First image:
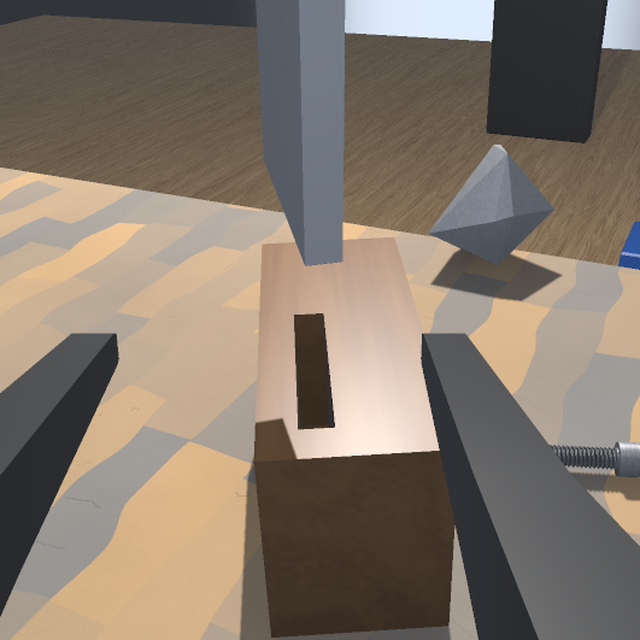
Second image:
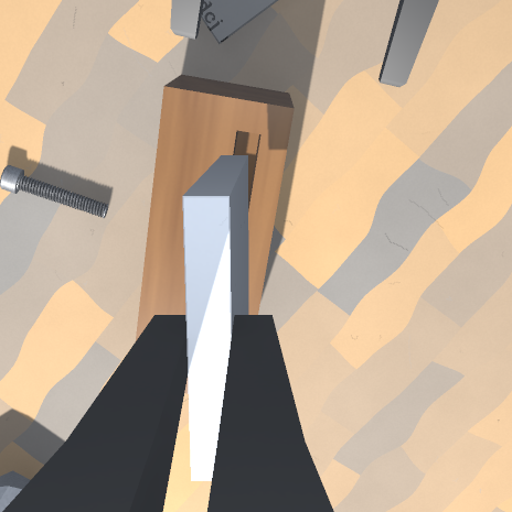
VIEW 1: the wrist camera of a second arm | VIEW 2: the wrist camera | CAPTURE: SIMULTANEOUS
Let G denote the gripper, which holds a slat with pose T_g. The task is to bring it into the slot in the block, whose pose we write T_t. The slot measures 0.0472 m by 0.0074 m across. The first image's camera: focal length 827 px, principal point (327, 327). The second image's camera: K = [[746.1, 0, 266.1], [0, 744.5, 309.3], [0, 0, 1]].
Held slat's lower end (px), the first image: (299, 206)
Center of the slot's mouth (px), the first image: (312, 365)
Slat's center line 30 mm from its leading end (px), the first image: (295, 56)
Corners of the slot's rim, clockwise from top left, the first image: (293, 314), (323, 313), (335, 427), (298, 429)
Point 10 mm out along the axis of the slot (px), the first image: (310, 326)
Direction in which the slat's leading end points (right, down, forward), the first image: [0.00, 0.81, 0.58]
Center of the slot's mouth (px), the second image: (237, 207)
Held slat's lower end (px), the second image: (235, 244)
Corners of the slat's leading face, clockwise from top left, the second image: (221, 155), (248, 155), (249, 327), (223, 327)
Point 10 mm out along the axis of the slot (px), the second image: (235, 215)
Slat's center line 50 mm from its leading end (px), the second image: (223, 290)
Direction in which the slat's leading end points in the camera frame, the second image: [0.01, -0.27, 0.96]
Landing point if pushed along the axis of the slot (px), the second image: (240, 210)
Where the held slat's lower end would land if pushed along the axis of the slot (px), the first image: (307, 363)

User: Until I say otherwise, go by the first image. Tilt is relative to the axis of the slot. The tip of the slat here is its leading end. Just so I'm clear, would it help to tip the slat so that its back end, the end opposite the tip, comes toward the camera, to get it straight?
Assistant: No

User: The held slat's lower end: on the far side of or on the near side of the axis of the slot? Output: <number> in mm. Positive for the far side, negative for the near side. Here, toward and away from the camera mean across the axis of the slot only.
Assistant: +0.6

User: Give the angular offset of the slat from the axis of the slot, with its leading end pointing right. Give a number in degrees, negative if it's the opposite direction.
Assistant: -1

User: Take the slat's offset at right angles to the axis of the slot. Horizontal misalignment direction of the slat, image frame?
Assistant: left

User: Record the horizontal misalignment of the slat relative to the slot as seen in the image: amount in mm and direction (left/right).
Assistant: 1.0 mm left

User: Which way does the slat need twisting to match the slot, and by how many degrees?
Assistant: Clockwise, 9°

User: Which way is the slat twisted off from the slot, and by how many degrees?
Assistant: Counterclockwise, 9°
